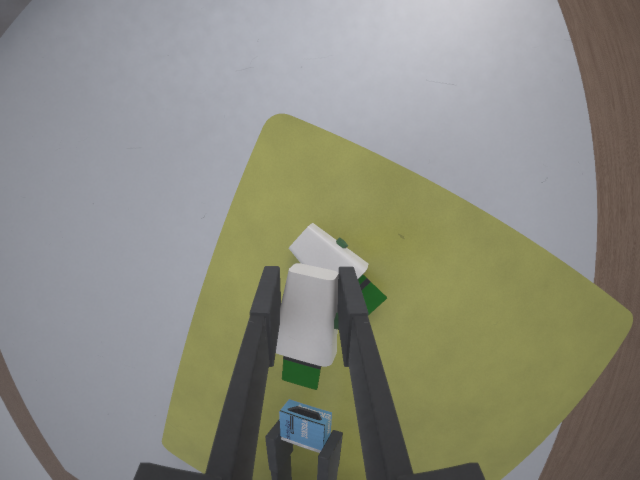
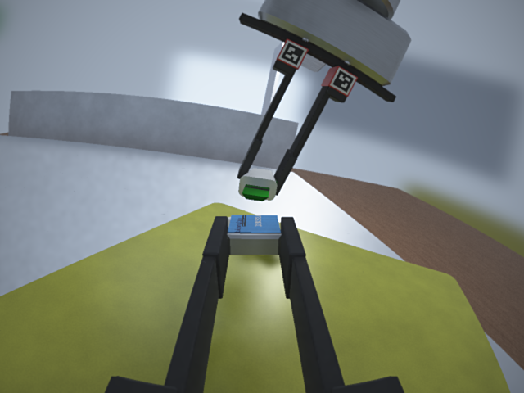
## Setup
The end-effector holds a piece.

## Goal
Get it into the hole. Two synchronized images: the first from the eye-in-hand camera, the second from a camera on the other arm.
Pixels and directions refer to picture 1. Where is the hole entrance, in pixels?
[305, 412]

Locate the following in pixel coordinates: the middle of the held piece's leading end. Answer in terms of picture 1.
[300, 383]

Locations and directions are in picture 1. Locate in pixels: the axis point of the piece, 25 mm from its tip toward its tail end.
[305, 340]

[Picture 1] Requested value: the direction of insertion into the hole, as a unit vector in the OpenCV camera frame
[-0.03, 0.97, 0.23]

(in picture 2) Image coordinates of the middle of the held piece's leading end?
[254, 197]

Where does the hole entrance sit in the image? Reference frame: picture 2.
[254, 224]

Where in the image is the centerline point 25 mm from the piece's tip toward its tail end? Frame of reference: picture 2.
[258, 186]

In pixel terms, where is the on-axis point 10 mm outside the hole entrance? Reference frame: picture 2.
[254, 217]

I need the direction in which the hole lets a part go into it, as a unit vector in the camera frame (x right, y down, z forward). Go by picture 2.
[0.02, 0.32, -0.95]

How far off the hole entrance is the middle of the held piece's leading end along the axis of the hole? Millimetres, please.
26 mm

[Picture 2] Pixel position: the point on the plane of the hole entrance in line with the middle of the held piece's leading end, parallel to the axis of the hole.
[254, 213]

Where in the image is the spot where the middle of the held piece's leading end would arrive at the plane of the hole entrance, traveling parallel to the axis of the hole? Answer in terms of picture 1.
[300, 420]

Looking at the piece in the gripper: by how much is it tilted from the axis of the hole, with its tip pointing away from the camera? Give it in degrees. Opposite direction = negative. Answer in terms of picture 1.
+3.2

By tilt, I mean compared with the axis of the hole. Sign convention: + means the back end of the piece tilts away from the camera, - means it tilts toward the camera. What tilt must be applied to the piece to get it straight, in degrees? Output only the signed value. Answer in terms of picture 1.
+3.2

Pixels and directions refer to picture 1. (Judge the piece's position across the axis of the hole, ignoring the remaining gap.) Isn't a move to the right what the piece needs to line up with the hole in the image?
Yes

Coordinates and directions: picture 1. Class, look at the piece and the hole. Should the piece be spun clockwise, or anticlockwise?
clockwise

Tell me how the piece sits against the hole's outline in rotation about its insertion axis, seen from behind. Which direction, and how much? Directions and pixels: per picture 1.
Counterclockwise, 7.0 degrees

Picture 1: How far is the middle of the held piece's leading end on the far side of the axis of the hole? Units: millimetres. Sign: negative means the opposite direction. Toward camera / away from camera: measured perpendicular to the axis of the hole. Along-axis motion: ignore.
-6

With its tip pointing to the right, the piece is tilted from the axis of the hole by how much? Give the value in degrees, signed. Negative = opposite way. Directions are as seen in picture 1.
-5.0

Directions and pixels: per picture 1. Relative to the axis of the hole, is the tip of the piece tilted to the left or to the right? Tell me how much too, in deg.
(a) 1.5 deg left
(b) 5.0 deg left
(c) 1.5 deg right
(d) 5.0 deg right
b

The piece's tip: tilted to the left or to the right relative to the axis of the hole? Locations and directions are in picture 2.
left

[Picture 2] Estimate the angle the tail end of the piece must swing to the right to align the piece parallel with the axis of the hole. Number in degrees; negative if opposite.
-5.8
